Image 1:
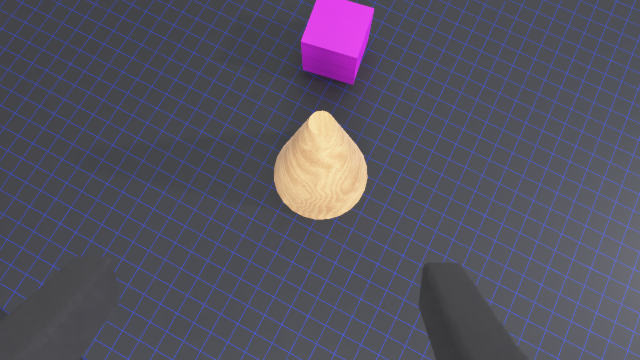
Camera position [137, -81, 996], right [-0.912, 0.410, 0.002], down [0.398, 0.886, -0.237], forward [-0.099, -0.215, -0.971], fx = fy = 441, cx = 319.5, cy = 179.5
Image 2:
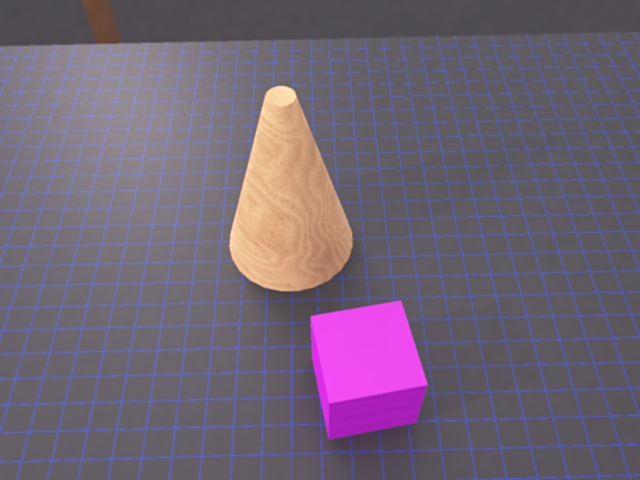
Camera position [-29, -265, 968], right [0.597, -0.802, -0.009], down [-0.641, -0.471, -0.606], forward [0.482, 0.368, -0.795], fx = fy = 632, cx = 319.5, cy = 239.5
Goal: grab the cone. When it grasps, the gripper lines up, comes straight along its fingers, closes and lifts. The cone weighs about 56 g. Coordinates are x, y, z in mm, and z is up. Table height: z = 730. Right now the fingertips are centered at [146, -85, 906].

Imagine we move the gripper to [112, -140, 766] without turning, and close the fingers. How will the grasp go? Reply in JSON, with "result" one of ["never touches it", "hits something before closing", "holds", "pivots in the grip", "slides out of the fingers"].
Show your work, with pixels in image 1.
Open fingertips: [261, 164] and [372, 166]
Their height above the table: 36 mm
Way in: clear.
The fingers overlap it by 22 mm from their tips.
Width at the pads: 36 mm
Once gripped, the pads press on it about 20° from head-on.
Weight: about 56 g
Center of mass: [320, 161]
The pads can hold that.
Answer: {"result": "holds"}

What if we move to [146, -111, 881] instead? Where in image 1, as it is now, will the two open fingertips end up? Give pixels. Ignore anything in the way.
[129, 191] and [354, 195]

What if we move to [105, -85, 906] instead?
[304, 199] and [595, 203]

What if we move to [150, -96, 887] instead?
[125, 250] and [370, 254]
